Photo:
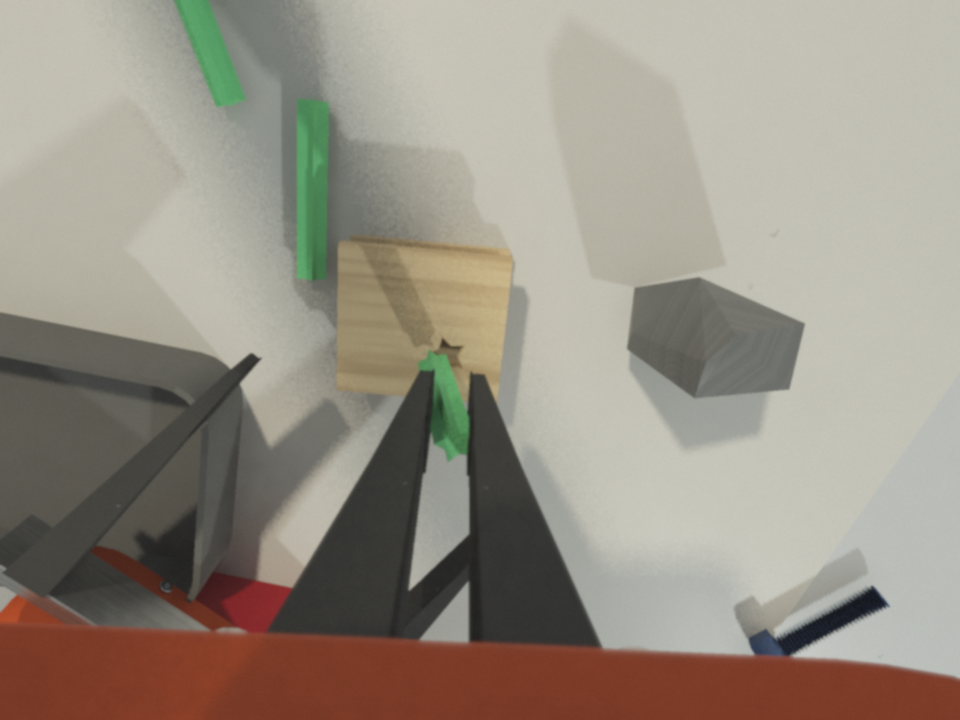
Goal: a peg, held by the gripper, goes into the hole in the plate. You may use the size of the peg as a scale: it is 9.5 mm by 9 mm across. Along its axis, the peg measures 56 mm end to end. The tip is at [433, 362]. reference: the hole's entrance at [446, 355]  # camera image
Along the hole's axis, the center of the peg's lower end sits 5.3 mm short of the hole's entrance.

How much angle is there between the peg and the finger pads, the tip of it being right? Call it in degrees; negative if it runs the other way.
-8
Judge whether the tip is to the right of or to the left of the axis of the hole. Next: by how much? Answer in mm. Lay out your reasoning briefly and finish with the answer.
Tip at [433, 362], hole at [446, 355]
Gap along the axis ≈ 5.3 mm
Pushed straight in, it lands at [434, 357]
Its miss has a component of 11.6 px left
Scale that way ≈ 3.05 px/mm
Offset = 11.6 / 3.05 = 3.8 mm
=> 3.8 mm left
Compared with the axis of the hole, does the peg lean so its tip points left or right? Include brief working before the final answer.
Tip at [433, 362]
50 mm back along its center line: [452, 432]
If it were straight, that would be at [416, 432]
The difference has a component of 35.2 px right
At about 4.21 px/mm, that's 35.2 / 4.21 = 8.4 mm
Its tail end leans asin(8.4 / 50) = 10° that way, so its tip points left
=> left
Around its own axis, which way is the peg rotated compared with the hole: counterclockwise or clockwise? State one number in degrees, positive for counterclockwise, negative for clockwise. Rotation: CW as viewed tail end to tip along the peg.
1
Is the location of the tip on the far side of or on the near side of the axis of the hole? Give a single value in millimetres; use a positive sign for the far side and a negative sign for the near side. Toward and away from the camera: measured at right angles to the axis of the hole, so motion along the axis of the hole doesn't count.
1.4
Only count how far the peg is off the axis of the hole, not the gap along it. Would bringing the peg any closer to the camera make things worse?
No
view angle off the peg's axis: 20°
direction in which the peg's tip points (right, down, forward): [-0.16, -0.33, 0.93]
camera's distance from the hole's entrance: 18.7 cm
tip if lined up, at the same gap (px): [445, 361]
